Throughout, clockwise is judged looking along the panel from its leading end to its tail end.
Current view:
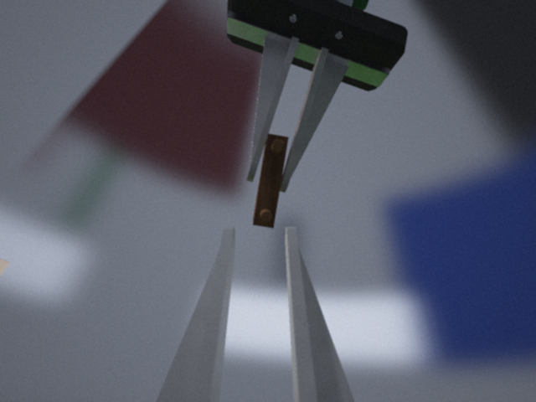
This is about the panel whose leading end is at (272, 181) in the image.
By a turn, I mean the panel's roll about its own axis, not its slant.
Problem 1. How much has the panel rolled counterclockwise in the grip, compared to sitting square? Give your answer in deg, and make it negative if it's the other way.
+9
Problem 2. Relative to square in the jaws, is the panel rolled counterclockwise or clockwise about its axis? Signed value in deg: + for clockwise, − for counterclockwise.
-9
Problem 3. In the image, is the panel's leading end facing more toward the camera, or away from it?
toward
